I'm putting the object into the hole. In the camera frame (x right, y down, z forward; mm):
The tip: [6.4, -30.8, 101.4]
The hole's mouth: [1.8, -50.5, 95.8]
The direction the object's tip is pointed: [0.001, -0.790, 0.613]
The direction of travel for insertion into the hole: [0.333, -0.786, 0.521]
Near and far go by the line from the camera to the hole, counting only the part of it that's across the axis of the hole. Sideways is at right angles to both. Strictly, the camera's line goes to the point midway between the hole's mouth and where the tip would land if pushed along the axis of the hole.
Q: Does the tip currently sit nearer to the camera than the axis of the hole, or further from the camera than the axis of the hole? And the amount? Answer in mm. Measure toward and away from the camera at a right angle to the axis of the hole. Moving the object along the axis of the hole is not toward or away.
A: 10.9 mm further
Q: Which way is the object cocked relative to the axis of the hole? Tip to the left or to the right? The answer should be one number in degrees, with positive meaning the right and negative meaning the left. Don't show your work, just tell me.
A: -16
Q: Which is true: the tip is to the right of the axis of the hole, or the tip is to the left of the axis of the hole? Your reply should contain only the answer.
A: Right
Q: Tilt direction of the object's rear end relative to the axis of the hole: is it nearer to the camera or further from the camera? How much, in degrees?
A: 12° nearer
